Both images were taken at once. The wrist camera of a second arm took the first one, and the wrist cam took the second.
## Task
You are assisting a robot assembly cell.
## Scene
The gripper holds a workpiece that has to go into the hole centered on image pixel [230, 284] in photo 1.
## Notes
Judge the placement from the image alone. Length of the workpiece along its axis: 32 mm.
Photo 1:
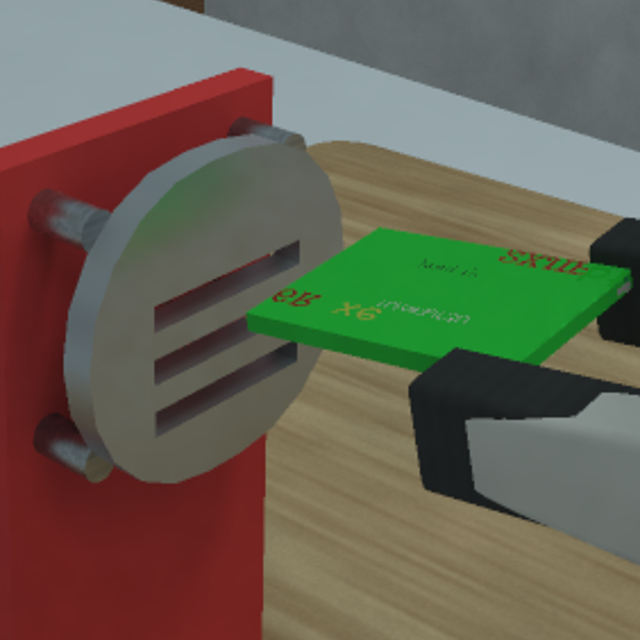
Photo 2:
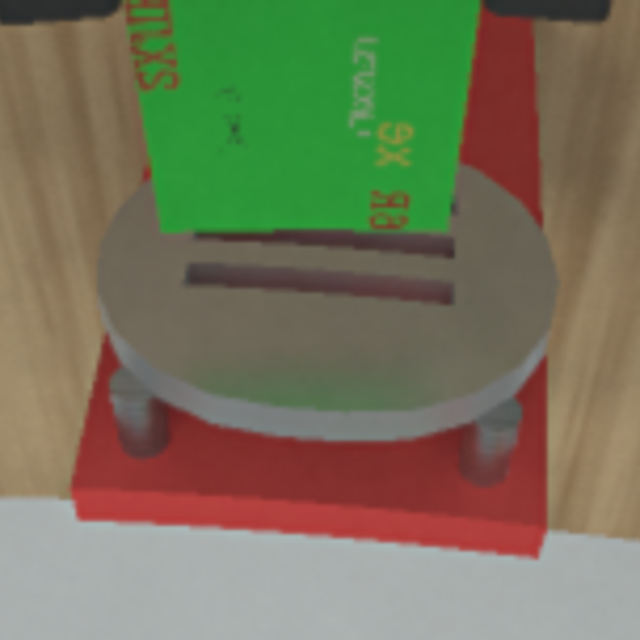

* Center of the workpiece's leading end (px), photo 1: (315, 276)
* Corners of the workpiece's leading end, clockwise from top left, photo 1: (244, 312), (377, 227), (380, 243), (247, 330)
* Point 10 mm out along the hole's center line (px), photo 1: (297, 311)
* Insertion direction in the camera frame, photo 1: [-0.72, -0.19, 0.66]
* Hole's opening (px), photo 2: (319, 281)
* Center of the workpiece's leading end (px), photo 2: (304, 221)
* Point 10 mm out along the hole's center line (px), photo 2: (321, 203)
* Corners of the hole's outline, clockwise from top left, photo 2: (187, 262), (454, 282), (453, 305), (182, 285)
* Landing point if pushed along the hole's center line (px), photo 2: (302, 311)
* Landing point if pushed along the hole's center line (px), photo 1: (237, 247)
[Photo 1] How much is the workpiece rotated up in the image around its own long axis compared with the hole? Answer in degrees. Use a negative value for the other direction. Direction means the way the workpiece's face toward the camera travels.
-5
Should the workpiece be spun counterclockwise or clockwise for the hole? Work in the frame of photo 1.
Clockwise
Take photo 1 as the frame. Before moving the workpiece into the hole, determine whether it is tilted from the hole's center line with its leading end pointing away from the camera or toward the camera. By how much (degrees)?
Away, 4°
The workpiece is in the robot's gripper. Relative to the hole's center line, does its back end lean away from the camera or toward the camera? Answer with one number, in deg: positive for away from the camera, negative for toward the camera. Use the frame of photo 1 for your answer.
-4
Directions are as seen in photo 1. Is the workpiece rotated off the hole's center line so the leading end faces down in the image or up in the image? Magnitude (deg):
Down, 7°
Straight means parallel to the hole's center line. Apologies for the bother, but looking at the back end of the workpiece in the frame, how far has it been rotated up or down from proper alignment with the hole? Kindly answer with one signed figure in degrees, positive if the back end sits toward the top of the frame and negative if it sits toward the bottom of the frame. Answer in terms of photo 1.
+7°
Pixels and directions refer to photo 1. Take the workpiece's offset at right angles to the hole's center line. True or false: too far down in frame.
False
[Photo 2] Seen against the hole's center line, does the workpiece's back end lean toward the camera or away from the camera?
Toward
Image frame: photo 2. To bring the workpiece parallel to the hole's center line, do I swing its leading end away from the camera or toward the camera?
Toward
